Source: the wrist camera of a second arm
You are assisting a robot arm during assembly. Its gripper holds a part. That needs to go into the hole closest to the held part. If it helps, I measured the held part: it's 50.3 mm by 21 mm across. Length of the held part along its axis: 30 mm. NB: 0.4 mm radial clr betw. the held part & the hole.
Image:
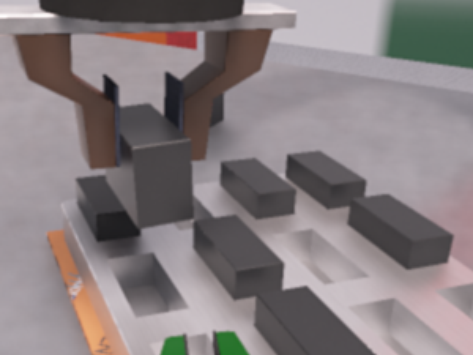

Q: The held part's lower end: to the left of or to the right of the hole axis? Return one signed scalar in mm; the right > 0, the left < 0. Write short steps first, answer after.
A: Lower end at (147, 199), hole at (145, 282)
Gap along the axis ≈ 36.7 mm
Pushed straight in, it lands at (149, 281)
Its miss has a component of 4.5 px to the right
Scale that way ≈ 2.4 px/mm
Offset = 4.5 / 2.4 = 1.9 mm
Answer: 1.9
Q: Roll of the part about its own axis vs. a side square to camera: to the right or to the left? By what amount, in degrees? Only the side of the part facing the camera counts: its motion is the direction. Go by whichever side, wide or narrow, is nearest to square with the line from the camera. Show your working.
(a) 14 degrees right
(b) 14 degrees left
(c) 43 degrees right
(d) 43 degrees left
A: Across its lower end, its midline runs from (122, 203) to (171, 195)
Square to the camera, that would run from (121, 201) to (173, 197)
So it's rolled about 14° to the right
Answer: a
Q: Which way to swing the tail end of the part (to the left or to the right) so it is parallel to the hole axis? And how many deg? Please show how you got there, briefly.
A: Lower end at (147, 199)
30 mm back along its center line: (141, 123)
If it were straight, that would be at (145, 123)
The difference has a component of 3.5 px to the left
At about 2.73 px/mm, that's 3.5 / 2.73 = 1.3 mm
Its tail end leans asin(1.3 / 30) = 2° that way, so its lower end points to the right
Answer: Right, 2 degrees
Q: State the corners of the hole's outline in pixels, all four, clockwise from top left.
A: (105, 259), (153, 252), (189, 308), (135, 317)
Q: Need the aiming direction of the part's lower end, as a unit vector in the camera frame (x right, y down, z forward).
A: [0.04, 0.86, 0.52]
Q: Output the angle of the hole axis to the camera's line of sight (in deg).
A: 61 degrees
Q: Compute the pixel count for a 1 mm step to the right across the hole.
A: 2.4
